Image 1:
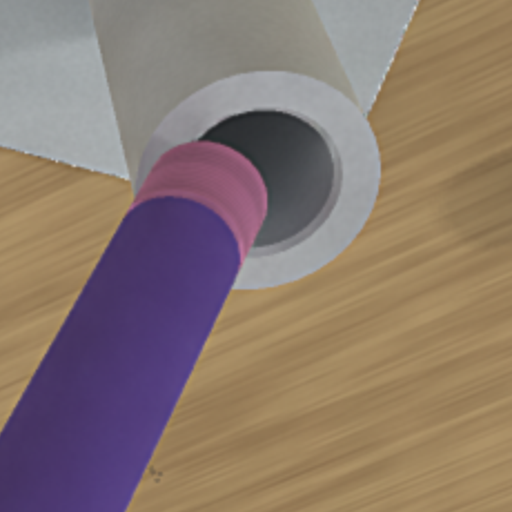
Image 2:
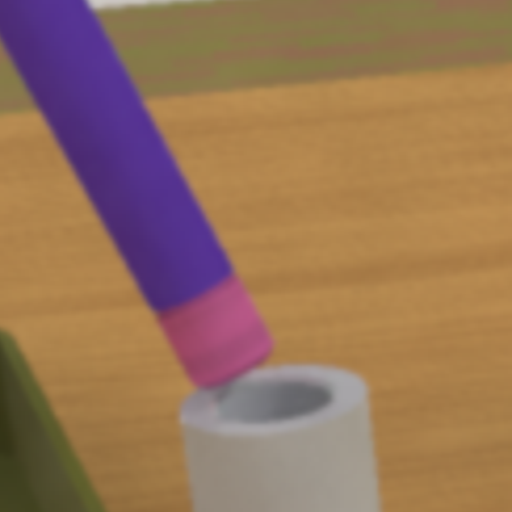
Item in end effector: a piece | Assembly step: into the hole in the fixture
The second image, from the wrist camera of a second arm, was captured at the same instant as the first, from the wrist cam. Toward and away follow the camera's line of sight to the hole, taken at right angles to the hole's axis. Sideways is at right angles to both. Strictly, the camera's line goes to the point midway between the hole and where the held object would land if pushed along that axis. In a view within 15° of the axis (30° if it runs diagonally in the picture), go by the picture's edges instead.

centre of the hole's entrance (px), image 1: x=257, y=183
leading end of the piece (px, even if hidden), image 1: x=209, y=190
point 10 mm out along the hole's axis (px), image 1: x=275, y=237
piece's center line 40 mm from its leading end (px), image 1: x=71, y=454
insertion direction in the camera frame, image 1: [0.02, -0.54, 0.84]
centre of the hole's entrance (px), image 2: x=273, y=398
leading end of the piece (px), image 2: x=237, y=370
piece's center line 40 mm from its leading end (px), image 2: x=66, y=61
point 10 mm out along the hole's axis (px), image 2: x=263, y=317
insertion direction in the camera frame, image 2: [0.05, 0.94, 0.33]
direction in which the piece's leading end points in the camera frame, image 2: [0.41, 0.87, 0.27]
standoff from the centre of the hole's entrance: 2.9 mm
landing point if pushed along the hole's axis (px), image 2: x=240, y=394
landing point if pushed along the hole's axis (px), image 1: x=204, y=175
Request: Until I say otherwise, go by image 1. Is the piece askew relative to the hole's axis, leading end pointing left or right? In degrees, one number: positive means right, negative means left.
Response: +21
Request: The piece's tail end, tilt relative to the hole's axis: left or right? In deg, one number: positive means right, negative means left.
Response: -21
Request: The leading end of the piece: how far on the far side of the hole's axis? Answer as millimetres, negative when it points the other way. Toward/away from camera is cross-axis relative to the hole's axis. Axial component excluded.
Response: -2.4
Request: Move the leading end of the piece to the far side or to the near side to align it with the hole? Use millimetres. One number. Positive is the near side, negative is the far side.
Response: -2.4
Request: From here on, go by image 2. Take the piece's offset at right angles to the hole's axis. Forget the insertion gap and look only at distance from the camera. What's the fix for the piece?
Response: Move it toward the camera.
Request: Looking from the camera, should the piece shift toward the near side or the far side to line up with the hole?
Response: Near side
